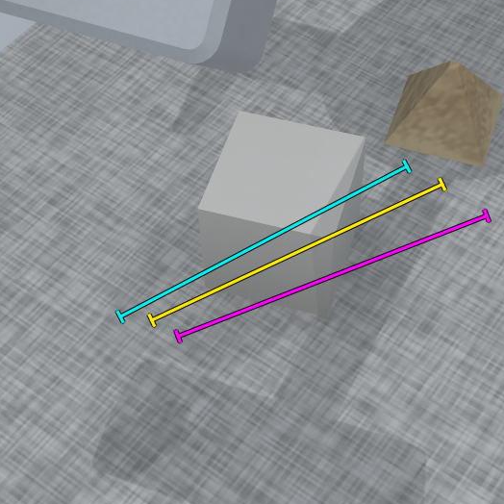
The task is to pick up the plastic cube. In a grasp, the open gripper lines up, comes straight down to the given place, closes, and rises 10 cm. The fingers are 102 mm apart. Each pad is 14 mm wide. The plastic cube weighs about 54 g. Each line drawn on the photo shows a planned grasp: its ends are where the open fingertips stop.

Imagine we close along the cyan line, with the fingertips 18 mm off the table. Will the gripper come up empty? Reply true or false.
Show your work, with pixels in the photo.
Open fingertips: (120, 316) and (406, 166)
Way in: clear.
The fingers overlap it by 22 mm from their tips.
Width at the pads: 54 mm
Once gripped, the pads press on it about 10° from head-on.
Weight: about 54 g
Center of mass: (283, 214), 4 mm horizontally from the middle of where it's gripped
The pads can hold that.
Answer: false
